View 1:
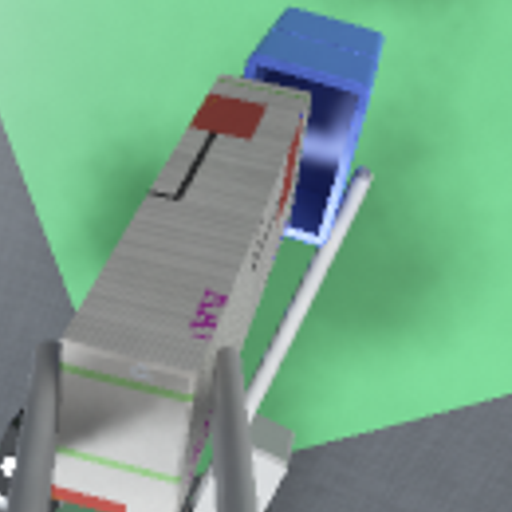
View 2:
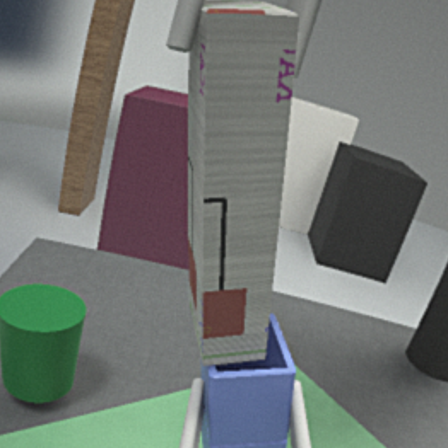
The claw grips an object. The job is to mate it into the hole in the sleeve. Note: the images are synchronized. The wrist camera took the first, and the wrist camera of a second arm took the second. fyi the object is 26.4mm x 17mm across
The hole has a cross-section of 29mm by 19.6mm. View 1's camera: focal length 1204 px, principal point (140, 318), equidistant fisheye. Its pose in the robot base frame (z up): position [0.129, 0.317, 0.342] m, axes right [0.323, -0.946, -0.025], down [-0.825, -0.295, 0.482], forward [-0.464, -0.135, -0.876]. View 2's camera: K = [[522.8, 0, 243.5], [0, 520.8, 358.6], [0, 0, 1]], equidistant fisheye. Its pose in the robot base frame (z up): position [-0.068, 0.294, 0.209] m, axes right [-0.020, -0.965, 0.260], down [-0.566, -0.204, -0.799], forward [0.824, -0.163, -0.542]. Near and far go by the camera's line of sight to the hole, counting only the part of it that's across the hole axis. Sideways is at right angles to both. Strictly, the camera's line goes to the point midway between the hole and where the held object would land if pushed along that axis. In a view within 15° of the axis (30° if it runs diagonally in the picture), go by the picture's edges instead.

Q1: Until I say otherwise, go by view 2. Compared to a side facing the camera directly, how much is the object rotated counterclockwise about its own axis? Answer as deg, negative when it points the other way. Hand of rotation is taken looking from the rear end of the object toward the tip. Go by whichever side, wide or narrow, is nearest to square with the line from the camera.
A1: +12
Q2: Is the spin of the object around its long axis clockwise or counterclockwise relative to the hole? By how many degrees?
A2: Counterclockwise, 5°
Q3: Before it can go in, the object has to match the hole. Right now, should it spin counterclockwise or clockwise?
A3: clockwise
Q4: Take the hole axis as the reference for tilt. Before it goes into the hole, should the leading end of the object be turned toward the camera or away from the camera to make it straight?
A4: toward
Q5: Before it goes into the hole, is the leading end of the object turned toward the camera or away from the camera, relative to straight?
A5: away
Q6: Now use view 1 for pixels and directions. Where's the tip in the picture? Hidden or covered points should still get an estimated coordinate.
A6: (256, 146)
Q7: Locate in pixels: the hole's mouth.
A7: (288, 151)
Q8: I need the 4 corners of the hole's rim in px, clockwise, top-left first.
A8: (256, 64), (359, 94), (318, 236), (220, 207)
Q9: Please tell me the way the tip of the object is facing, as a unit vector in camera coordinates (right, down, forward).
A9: [0.27, -0.53, 0.80]
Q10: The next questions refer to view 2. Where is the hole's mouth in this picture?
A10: (244, 341)
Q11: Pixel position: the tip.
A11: (225, 332)
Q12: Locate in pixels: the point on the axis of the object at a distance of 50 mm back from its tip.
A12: (231, 169)
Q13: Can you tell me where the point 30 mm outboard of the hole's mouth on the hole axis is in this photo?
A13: (249, 245)
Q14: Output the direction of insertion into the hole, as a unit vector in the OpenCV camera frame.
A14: [-0.04, 0.82, 0.56]
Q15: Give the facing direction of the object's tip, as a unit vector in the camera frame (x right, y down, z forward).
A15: [-0.05, 0.72, 0.69]
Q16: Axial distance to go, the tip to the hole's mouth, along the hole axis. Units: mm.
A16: 3 mm
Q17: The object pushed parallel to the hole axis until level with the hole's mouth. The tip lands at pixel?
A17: (224, 341)
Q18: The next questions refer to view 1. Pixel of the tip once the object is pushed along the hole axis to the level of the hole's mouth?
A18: (259, 141)
